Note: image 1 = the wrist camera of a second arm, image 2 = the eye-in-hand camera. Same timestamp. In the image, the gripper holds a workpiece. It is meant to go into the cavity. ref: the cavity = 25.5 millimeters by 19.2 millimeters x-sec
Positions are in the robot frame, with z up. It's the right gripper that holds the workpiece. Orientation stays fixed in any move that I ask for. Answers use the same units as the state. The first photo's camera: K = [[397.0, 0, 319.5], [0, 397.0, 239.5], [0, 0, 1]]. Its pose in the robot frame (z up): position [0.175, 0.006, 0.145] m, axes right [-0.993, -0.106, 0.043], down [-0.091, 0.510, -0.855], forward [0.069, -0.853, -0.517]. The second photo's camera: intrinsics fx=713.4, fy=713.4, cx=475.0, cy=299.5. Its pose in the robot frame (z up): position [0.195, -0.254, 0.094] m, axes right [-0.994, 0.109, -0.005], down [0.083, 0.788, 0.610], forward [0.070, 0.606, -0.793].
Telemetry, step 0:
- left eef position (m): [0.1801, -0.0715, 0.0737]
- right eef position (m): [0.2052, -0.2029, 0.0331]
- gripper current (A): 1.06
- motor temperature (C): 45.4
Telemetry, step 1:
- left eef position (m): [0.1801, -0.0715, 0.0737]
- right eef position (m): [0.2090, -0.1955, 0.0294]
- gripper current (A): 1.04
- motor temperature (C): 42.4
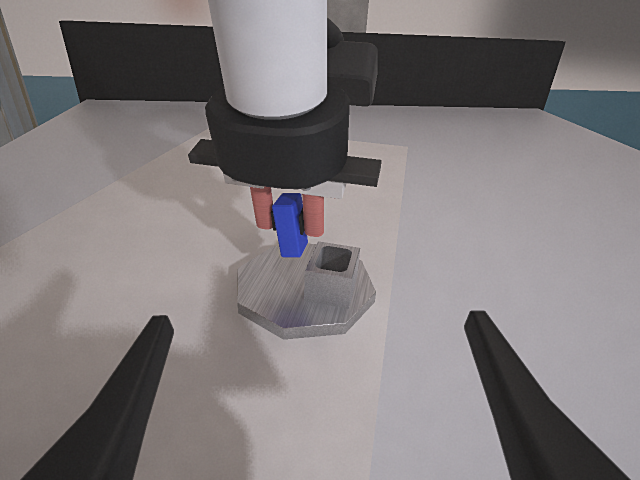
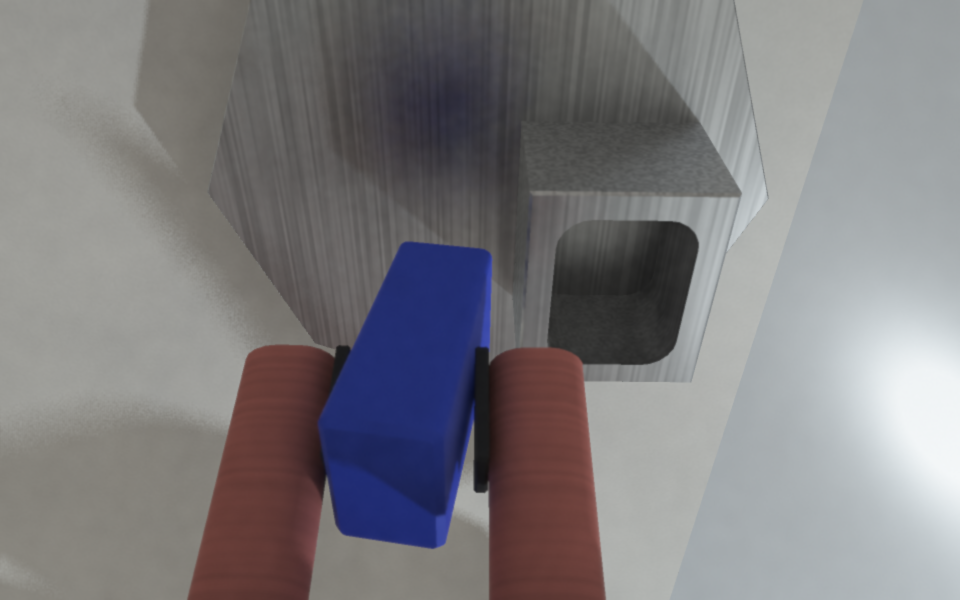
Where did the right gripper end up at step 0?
[0.2052, -0.2029, 0.0331]
